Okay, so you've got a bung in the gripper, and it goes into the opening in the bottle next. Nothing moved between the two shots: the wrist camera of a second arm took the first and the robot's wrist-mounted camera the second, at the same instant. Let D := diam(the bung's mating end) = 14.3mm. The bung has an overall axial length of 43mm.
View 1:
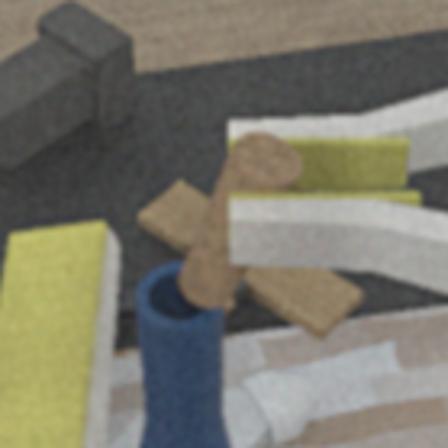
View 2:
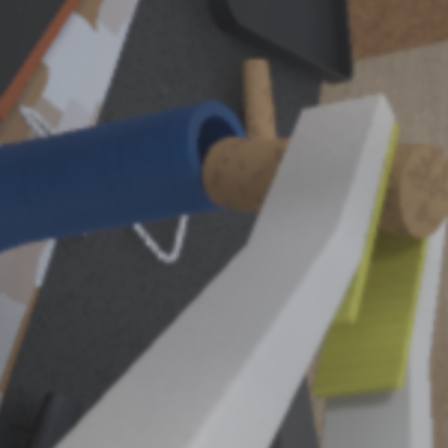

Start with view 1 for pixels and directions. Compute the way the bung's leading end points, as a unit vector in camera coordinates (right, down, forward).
[-0.27, 0.72, 0.64]
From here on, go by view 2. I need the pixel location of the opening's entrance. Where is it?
(221, 154)
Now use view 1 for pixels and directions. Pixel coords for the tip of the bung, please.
(205, 285)
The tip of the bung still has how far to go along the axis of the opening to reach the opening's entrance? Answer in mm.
3.9 mm
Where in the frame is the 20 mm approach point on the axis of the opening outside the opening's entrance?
(177, 236)
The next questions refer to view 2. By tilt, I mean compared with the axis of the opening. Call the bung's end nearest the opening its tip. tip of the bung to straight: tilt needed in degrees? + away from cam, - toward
-14°
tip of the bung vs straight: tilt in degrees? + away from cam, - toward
+14°
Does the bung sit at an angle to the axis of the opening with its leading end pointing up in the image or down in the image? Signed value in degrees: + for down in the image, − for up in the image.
-11
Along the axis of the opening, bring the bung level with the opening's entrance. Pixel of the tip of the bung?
(211, 176)
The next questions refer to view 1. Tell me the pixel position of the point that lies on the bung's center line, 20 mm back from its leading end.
(233, 228)
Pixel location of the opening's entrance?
(179, 295)
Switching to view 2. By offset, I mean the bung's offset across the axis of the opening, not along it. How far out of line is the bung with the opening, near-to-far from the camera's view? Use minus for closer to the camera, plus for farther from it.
-4.8 mm
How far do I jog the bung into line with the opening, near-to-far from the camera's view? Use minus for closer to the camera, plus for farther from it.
+4.8 mm
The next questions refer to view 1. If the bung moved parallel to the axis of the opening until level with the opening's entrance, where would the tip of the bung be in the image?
(205, 296)
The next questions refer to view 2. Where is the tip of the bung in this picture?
(230, 173)
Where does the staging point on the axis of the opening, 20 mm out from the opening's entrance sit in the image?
(316, 135)
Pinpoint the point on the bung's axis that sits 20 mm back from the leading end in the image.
(315, 180)
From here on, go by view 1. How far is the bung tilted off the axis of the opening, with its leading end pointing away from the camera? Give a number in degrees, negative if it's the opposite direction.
1
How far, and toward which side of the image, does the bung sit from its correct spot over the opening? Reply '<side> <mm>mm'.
right 6.1mm
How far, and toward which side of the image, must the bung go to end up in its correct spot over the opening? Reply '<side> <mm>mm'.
left 6.1mm
